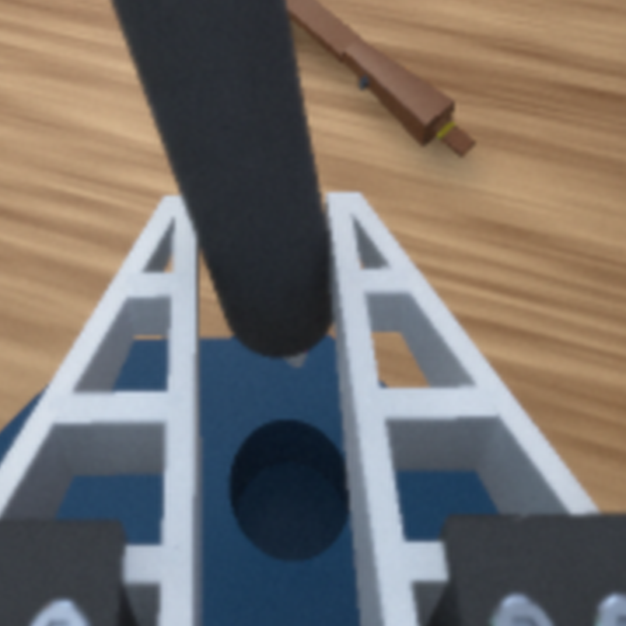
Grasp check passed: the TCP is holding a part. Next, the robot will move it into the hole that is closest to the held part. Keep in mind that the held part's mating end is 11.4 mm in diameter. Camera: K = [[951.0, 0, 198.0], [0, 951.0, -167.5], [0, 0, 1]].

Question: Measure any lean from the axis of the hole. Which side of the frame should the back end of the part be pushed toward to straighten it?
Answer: Right

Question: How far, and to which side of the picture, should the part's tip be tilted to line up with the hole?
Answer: 5.7° to the left

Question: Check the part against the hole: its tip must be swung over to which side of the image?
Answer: Left

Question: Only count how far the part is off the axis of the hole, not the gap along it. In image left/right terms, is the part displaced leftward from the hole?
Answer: No

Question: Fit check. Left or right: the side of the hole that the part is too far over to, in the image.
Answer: Right

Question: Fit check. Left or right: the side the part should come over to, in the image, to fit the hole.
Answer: Left

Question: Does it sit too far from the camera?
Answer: Yes.
